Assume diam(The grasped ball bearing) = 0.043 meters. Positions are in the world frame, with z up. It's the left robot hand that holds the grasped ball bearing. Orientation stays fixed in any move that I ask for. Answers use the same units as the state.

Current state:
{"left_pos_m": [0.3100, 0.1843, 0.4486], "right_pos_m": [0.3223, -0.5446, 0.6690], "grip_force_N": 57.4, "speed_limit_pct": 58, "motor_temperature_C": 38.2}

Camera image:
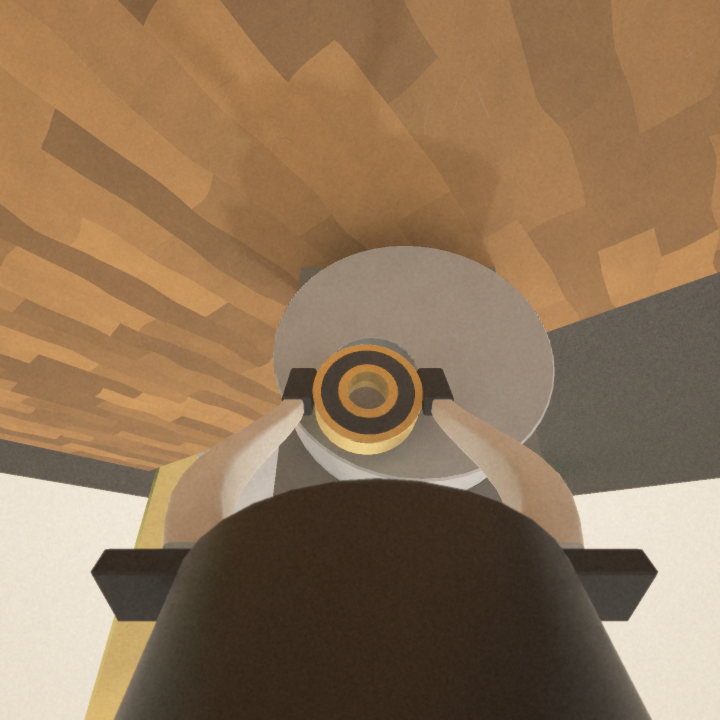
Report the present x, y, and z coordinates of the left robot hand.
[0.3100, 0.1843, 0.4486]
